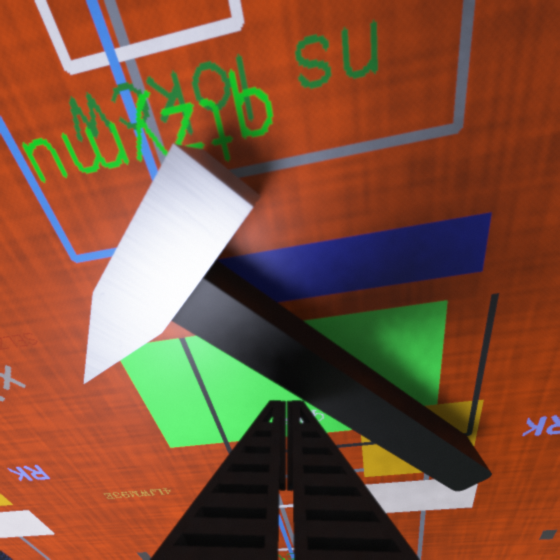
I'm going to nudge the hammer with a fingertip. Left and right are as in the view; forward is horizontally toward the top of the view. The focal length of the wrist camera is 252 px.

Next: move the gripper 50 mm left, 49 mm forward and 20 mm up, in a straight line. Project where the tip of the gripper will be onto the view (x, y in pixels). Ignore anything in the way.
(122, 344)

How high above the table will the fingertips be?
41 mm

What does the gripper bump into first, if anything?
Nothing

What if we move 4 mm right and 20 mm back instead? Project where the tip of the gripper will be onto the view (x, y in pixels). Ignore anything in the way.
(293, 433)
